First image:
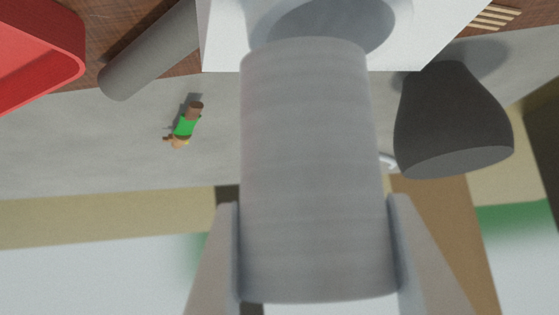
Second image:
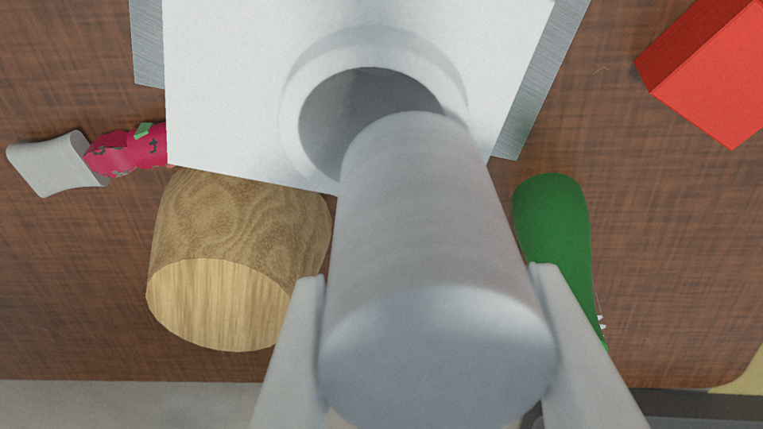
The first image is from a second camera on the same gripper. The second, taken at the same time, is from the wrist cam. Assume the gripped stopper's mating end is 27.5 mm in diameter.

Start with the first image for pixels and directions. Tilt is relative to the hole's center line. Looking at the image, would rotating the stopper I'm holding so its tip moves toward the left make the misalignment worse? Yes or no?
No

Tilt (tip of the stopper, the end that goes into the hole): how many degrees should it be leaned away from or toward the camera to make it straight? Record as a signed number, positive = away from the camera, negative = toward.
6°

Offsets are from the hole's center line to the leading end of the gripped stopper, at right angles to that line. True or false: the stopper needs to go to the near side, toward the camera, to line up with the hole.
False

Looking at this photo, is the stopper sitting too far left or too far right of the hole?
It's sitting too far left.

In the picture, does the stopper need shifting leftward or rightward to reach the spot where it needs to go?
It needs shifting rightward.

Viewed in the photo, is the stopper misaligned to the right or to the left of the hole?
Left
